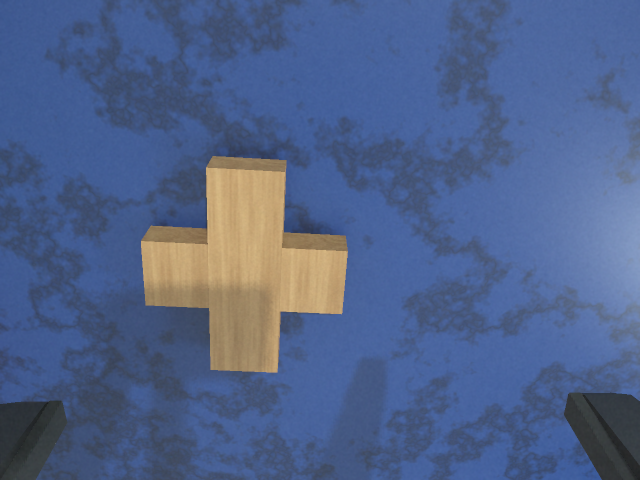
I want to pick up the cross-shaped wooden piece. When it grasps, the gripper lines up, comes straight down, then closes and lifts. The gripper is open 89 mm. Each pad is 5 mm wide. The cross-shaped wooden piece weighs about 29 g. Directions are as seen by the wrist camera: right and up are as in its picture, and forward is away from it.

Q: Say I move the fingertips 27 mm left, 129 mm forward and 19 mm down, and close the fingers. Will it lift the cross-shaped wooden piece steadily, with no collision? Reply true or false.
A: true

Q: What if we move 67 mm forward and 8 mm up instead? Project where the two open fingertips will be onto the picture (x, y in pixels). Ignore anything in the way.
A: (167, 316) and (467, 312)

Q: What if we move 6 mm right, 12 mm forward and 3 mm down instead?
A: (125, 405) and (569, 398)

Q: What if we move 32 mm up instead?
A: (65, 231) and (564, 225)

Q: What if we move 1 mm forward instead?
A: (68, 409) and (562, 401)

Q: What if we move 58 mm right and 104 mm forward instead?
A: (354, 323) and (599, 320)

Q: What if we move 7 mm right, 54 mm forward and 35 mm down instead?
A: (182, 479) and (506, 474)
